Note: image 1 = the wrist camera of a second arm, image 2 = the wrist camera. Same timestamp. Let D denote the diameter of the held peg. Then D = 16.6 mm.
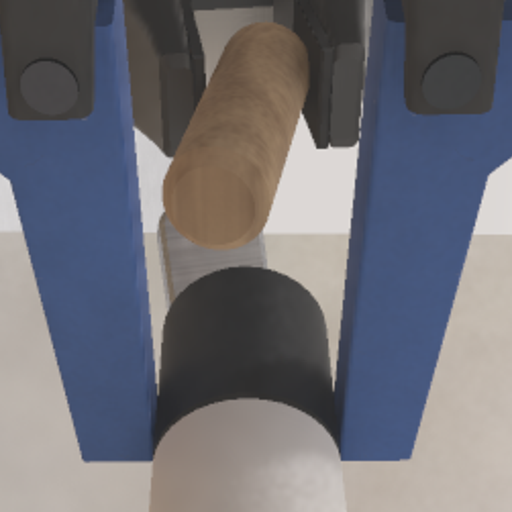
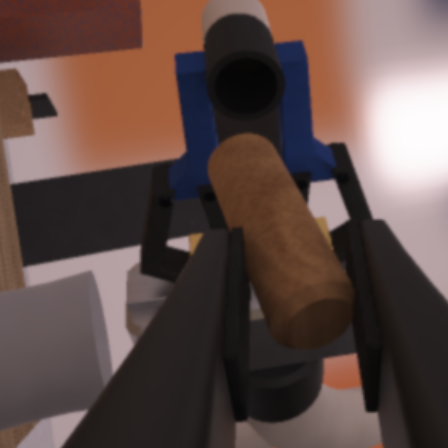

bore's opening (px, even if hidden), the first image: [244, 338]
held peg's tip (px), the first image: [213, 206]
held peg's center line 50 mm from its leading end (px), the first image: [265, 70]
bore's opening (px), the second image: [246, 86]
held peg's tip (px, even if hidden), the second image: [240, 159]
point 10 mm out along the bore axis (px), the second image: [250, 105]
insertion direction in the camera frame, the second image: [-0.16, -0.62, 0.77]
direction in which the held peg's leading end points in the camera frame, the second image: [-0.34, -0.58, 0.74]
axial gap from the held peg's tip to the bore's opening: 30 mm
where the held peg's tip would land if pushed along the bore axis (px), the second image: [231, 96]
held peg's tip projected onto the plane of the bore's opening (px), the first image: [210, 324]

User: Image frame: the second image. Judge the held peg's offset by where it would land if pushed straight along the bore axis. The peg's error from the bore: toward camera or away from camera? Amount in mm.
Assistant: Away from camera, 2 mm.

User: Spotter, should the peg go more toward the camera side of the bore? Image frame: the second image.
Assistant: Yes

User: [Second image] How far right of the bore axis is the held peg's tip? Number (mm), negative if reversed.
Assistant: -4

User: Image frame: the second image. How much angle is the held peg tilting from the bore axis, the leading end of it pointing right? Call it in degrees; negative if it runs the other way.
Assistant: -10

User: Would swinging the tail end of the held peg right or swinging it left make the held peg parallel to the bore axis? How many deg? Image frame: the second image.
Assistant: left, 10°

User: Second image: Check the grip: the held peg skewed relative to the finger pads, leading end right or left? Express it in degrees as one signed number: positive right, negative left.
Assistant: -17
